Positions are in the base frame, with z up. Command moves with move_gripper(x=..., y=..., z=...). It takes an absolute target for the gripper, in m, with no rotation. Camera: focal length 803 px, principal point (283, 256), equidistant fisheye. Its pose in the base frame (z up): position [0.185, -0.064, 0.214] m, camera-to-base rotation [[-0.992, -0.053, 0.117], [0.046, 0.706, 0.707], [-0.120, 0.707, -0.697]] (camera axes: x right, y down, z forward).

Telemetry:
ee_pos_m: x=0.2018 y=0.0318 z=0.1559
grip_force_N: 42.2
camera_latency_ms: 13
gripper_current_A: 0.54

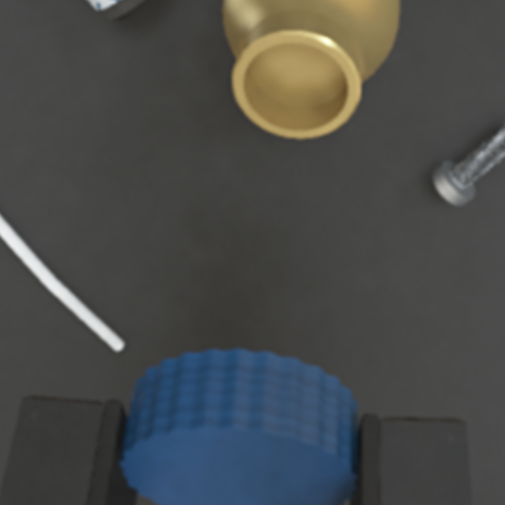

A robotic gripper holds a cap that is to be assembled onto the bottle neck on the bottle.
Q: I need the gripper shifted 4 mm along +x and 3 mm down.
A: move_gripper(x=0.2058, y=0.0318, z=0.1529)

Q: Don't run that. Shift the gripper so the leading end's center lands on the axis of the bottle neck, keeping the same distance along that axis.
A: move_gripper(x=0.2032, y=0.0305, z=0.1559)

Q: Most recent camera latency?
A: 13 ms
